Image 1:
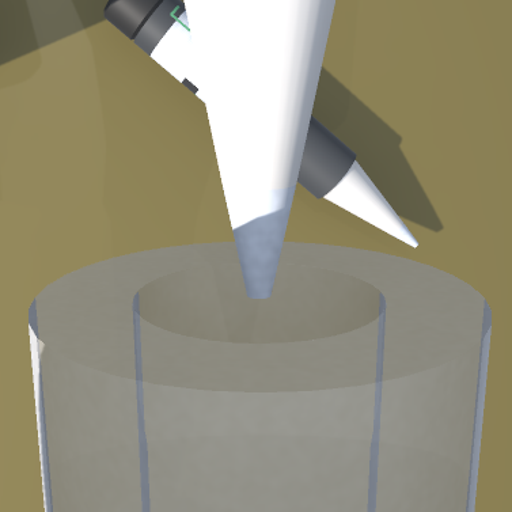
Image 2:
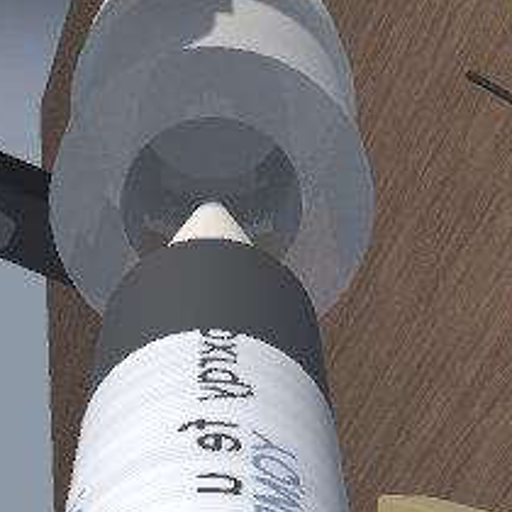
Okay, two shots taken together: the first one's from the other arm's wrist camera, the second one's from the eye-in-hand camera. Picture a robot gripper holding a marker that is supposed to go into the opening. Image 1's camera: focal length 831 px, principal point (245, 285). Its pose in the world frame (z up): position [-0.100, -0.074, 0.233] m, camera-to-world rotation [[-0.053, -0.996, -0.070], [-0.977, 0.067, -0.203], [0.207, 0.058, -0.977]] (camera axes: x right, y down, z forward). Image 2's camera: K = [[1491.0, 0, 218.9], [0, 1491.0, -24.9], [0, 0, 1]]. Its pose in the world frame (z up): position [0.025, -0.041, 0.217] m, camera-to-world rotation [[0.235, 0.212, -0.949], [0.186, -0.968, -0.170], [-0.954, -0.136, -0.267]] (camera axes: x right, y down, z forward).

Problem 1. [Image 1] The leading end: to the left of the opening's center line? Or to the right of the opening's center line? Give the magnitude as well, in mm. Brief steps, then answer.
Leading end at (259, 295), opening at (259, 297)
Gap along the axis ≈ 0.1 mm
Pushed straight in, it lands at (259, 297)
Its miss has a component of 0.0 px to the right
Scale that way ≈ 14.53 px/mm
Offset = 0.0 / 14.53 = 0.0 mm
Answer: 0.0 mm
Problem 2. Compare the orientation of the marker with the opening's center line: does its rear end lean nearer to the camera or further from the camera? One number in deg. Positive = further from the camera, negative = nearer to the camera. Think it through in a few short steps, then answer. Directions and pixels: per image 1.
If it were straight, the marker would be seen about 72° from end-on
It's seen about 72° from end-on
Its rear end leans 72 - 72 = 0°
Answer: 0
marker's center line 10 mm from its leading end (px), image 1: (259, 149)
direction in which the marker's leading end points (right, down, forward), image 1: [0.00, 0.95, 0.30]
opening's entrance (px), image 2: (211, 205)
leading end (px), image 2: (211, 205)
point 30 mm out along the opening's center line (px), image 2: (210, 334)
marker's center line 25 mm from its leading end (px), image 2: (210, 309)
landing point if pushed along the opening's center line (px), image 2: (211, 205)
